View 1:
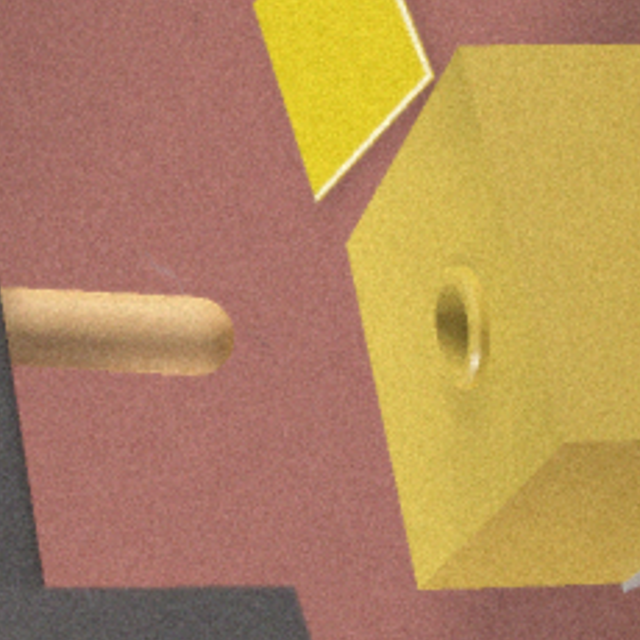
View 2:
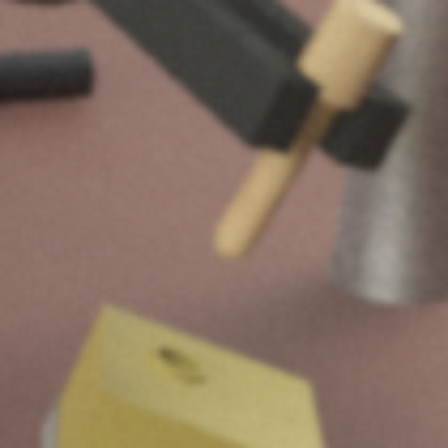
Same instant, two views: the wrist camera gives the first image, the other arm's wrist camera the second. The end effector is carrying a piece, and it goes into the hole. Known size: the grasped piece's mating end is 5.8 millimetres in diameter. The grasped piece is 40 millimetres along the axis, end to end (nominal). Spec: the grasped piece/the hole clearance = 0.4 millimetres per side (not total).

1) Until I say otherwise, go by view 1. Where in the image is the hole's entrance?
(451, 326)
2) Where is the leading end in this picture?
(233, 338)
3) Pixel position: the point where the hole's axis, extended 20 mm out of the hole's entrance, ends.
(194, 332)
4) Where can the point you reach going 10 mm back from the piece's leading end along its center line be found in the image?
(100, 331)
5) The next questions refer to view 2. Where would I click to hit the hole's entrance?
(179, 360)
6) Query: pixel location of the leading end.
(225, 254)
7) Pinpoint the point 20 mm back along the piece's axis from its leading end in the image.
(295, 137)
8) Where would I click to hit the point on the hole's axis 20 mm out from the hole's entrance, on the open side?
(236, 240)
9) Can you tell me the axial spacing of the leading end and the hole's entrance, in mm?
17.2
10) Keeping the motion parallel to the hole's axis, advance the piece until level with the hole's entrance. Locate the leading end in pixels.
(176, 357)
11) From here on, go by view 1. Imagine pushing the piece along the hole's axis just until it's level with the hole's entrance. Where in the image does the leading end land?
(455, 333)
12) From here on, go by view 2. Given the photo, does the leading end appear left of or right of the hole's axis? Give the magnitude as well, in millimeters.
0.5 mm left
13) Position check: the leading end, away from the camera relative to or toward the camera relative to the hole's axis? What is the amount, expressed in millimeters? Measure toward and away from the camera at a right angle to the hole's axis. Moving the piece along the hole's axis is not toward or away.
0.6 mm away
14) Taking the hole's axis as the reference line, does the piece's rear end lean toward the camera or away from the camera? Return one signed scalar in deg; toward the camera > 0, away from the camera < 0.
+5
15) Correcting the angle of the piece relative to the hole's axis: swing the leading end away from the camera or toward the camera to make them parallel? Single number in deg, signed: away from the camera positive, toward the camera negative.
-5
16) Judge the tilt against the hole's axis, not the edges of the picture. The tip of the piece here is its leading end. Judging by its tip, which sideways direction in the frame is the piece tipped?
Left
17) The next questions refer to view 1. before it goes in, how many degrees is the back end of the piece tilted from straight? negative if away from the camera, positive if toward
-6°
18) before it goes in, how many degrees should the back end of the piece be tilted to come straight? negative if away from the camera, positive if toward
+6°
